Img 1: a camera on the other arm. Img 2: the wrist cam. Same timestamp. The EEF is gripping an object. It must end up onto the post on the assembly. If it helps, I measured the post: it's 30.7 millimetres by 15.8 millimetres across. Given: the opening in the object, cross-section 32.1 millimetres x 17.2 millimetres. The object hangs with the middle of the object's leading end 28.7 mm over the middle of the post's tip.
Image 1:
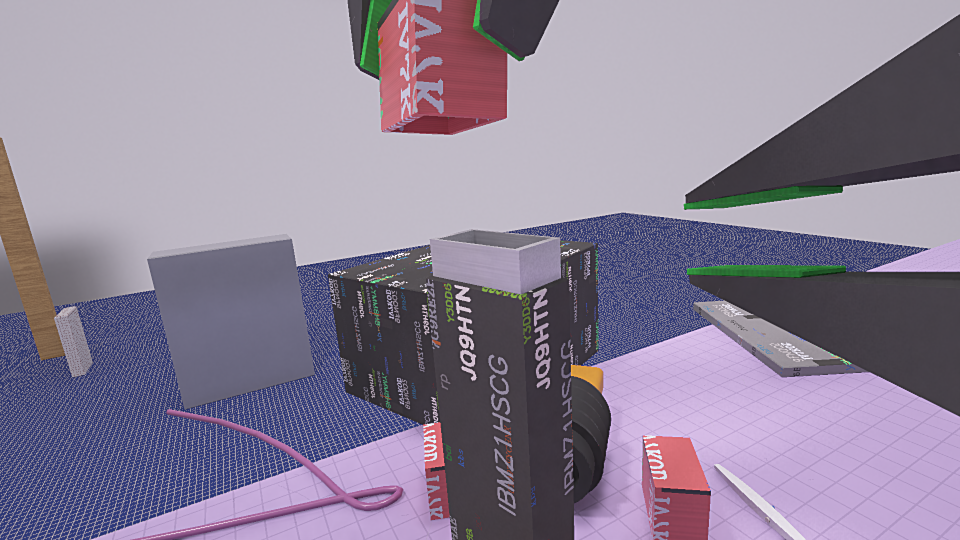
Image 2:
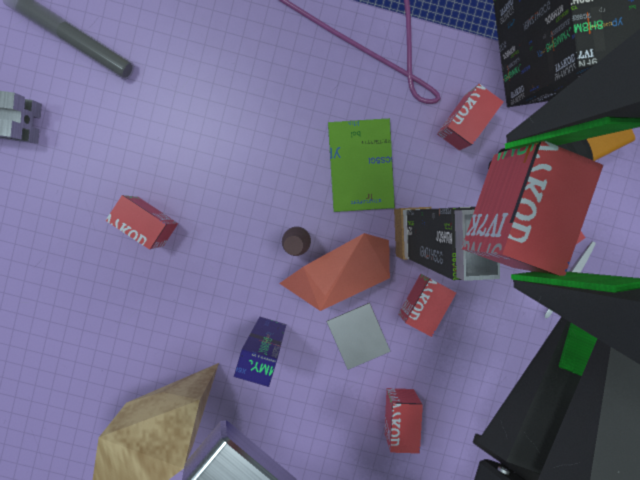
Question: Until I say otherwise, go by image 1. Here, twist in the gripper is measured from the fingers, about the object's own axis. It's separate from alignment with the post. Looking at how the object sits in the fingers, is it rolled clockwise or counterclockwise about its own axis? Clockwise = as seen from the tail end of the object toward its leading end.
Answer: clockwise

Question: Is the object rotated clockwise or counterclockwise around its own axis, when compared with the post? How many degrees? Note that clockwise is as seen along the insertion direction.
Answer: 22 degrees clockwise

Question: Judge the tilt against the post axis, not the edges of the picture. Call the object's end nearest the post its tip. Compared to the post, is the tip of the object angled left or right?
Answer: Left.

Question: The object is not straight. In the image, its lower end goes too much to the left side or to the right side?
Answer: left

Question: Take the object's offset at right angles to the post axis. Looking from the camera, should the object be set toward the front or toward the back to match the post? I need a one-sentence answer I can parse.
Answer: It should be set toward the front.

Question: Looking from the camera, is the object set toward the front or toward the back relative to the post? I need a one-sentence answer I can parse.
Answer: It is set toward the back.

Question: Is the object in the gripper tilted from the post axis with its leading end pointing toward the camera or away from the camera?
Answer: toward

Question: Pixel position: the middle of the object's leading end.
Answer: [437, 126]

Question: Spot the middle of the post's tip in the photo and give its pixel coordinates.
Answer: [492, 238]

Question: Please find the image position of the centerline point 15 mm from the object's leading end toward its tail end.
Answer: [436, 64]

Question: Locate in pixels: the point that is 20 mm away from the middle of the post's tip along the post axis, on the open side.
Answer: [487, 158]

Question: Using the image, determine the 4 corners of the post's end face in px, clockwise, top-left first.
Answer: [429, 239], [471, 229], [559, 237], [518, 250]

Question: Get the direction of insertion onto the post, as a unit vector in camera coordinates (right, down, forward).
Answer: [0.07, 0.97, 0.25]

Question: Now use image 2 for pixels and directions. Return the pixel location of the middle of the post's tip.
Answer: [481, 244]

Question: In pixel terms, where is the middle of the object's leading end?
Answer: [503, 211]

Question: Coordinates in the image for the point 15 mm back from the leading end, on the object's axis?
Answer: [527, 210]

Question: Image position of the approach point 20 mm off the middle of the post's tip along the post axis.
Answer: [500, 248]

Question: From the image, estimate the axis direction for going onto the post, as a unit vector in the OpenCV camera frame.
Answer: [-0.01, -0.06, 1.00]

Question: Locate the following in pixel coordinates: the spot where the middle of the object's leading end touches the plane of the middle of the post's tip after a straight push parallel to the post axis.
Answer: [474, 212]

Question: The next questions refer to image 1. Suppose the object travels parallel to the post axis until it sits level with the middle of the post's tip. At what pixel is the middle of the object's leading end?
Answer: [447, 235]

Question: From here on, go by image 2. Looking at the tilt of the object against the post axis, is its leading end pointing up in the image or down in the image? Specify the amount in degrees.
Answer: 2 degrees down

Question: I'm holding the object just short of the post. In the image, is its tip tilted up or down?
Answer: Down

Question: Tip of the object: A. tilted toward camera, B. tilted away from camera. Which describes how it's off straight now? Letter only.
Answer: A
